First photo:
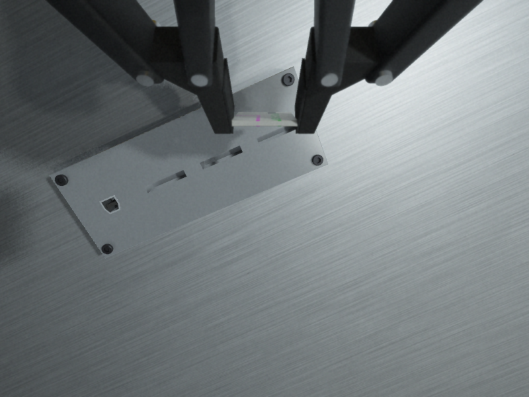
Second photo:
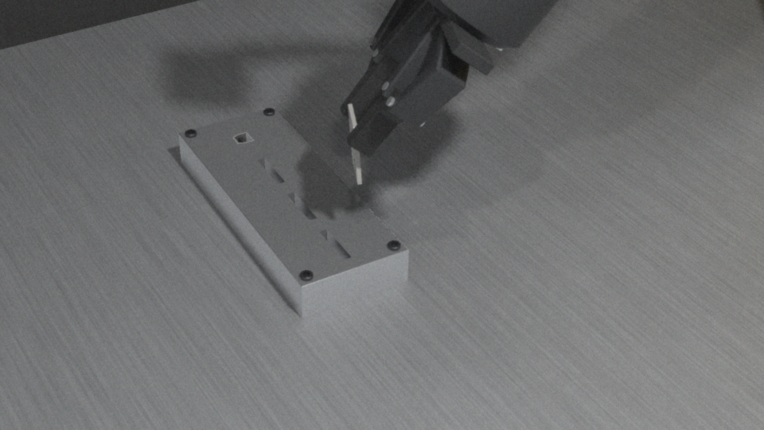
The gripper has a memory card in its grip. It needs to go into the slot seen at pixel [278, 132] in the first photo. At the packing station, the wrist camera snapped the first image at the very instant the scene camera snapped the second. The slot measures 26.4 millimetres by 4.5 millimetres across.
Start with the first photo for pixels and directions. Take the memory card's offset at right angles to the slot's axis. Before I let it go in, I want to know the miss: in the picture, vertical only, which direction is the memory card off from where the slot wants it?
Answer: Up

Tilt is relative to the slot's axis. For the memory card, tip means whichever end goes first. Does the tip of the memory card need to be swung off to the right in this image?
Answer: No.

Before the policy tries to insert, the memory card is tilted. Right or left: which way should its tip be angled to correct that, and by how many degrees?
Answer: Left, 3.9 degrees

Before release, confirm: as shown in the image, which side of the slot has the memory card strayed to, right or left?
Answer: Left

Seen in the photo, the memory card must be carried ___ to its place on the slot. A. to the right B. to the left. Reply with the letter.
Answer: A

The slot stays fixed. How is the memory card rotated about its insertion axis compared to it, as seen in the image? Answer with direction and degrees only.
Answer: clockwise 22.5 degrees

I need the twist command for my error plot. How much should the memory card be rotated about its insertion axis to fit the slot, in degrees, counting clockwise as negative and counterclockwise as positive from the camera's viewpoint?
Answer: 22.5°

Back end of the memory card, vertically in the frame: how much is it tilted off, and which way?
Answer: 4.1°, down

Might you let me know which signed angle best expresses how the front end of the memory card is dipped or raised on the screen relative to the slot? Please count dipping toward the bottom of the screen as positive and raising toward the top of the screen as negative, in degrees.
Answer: -4.1°
